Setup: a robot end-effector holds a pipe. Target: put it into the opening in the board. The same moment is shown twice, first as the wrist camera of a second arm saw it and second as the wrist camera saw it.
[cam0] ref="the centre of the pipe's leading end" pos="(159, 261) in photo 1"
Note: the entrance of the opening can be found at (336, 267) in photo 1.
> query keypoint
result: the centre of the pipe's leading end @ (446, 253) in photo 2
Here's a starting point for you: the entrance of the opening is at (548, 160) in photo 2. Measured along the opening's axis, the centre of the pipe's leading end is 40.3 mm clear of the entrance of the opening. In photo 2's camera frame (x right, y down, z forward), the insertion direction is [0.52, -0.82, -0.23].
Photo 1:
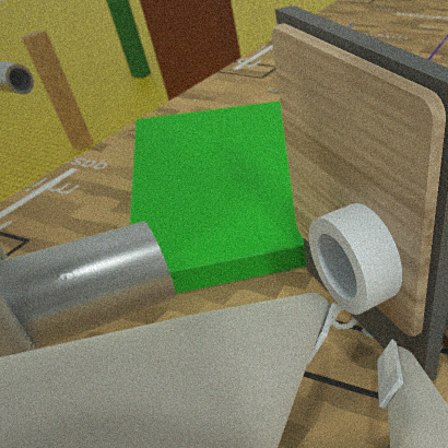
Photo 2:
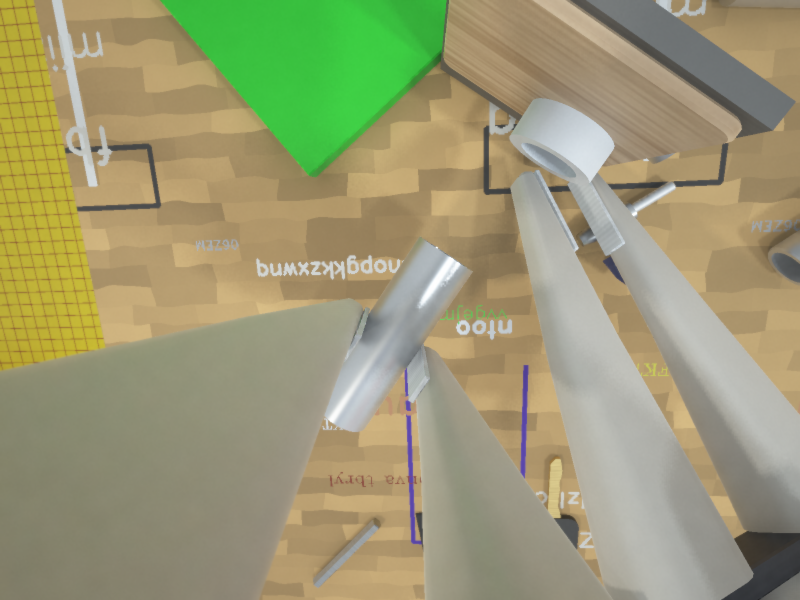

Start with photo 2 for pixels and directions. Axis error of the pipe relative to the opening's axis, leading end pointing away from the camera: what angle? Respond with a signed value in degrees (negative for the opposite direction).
4
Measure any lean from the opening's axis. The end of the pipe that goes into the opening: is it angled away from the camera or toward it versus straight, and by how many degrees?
Away from the camera, 4°
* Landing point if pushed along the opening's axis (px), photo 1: (308, 204)
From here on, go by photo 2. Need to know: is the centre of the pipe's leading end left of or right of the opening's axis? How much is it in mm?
10.3 mm left
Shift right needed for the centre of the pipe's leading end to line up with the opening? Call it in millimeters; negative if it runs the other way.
10.3
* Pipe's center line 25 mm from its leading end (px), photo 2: (400, 321)
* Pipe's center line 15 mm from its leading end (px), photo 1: (89, 283)
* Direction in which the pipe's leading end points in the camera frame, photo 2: [0.54, -0.82, -0.17]
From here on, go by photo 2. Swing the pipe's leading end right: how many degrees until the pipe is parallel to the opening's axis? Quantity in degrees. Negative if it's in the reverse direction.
-1
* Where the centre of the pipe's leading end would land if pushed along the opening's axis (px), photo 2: (525, 131)
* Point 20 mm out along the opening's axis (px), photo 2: (510, 215)
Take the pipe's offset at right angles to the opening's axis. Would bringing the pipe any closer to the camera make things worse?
Yes
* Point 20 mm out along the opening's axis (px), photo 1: (271, 297)
